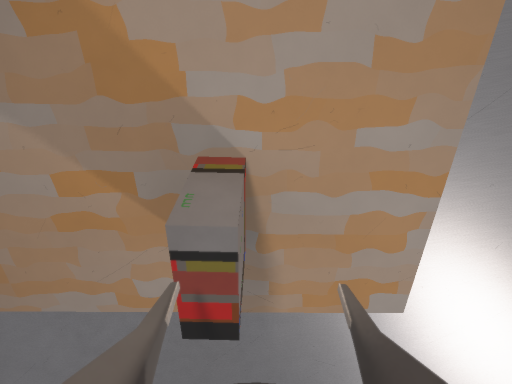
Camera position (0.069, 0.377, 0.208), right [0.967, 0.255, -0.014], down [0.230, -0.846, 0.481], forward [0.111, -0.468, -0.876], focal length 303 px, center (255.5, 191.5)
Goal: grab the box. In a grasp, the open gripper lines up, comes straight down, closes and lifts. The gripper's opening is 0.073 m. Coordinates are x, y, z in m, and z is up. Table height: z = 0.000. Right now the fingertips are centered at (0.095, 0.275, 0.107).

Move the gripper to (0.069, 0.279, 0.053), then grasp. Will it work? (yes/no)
yes
